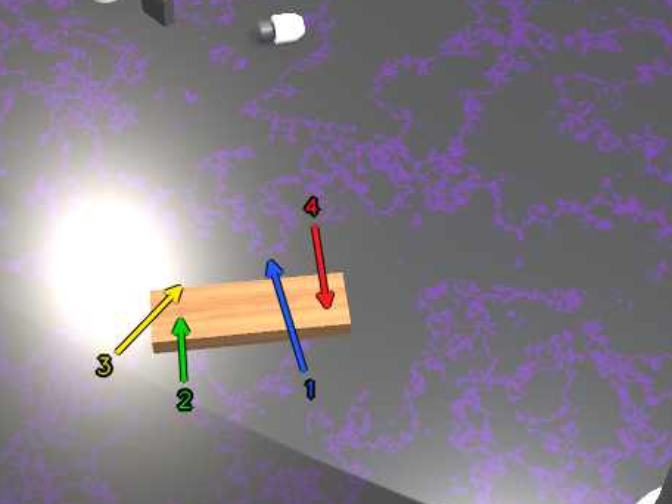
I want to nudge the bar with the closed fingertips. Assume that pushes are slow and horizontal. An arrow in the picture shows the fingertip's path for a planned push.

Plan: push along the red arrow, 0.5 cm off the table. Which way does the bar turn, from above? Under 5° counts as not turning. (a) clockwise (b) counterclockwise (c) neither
a
